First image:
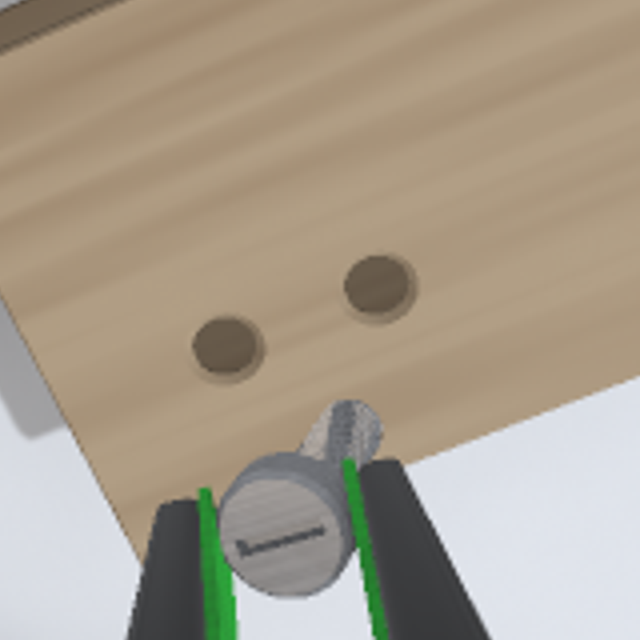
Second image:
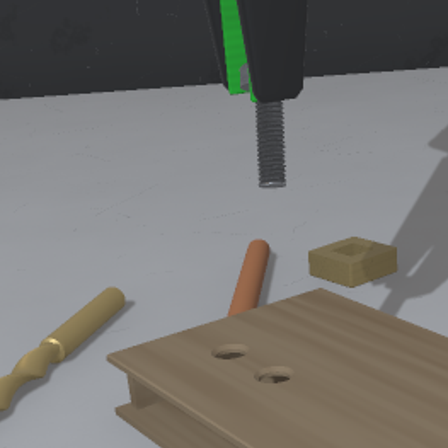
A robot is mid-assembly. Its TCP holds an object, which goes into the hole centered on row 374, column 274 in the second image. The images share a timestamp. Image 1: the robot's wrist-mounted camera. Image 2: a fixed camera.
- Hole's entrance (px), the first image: [377, 288]
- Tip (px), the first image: [352, 428]
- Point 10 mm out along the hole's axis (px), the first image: [387, 329]
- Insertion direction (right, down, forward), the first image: [0.00, -0.43, 0.90]
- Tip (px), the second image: [272, 186]
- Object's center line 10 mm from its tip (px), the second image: [270, 136]
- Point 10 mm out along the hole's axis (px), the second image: [270, 331]
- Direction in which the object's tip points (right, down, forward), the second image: [0.04, 0.99, 0.10]
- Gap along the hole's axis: 38.8 mm
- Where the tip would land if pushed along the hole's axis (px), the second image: [286, 360]
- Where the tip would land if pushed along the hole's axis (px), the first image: [317, 254]

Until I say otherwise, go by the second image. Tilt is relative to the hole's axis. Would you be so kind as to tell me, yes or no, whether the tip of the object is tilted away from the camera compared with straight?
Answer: No

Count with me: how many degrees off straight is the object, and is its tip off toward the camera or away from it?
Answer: 20.1 degrees, toward the camera.

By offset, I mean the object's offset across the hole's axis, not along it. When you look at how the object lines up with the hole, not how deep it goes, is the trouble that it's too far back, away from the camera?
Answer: Yes

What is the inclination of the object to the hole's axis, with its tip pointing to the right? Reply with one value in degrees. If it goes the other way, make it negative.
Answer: -2.5

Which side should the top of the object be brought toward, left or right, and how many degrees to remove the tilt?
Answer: Left, 2.5°

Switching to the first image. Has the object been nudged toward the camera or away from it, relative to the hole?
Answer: Toward it

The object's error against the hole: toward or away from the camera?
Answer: Toward

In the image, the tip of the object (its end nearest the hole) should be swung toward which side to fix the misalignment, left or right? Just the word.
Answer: left

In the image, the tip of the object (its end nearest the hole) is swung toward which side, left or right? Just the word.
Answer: right

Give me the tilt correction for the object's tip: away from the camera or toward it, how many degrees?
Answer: Toward the camera, 10.4°

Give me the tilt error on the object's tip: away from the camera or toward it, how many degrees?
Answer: Away from the camera, 10.4°
